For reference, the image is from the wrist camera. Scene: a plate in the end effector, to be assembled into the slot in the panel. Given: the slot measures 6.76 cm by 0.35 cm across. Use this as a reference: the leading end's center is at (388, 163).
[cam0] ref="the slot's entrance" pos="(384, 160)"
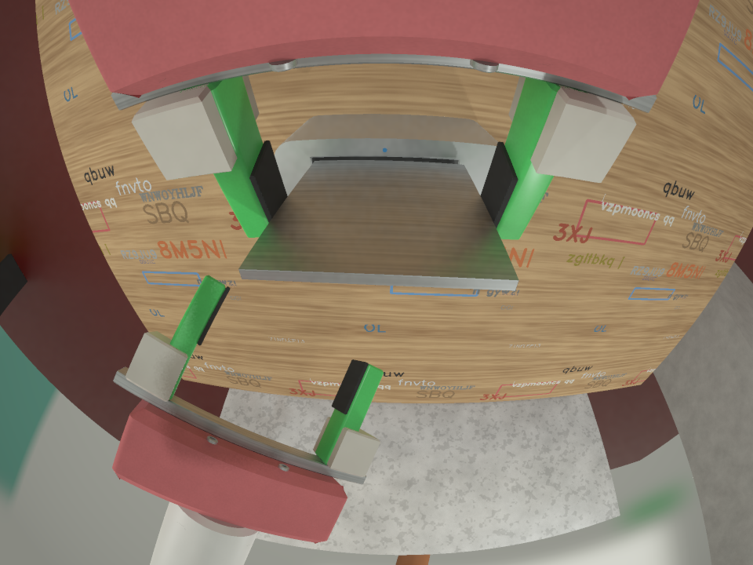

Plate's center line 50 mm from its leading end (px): (382, 214)
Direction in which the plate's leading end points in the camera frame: [0.07, -0.64, 0.77]
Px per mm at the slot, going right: 2.2
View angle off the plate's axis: 18 degrees
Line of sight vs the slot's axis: 19 degrees
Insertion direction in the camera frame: [0.04, -0.66, 0.75]
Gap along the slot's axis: 3.0 mm
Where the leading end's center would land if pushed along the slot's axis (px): (388, 161)

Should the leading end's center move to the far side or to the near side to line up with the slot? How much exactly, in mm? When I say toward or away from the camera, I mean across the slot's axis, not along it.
Near side, 0.3 mm

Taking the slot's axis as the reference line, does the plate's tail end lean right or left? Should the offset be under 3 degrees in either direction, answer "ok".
ok

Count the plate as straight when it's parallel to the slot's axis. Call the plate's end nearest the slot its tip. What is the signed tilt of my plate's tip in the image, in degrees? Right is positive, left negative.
2°

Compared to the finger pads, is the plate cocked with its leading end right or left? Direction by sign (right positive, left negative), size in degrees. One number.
3

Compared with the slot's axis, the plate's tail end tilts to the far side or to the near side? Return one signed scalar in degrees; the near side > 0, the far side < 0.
1

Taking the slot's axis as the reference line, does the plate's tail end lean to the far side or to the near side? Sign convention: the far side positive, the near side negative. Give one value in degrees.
-1
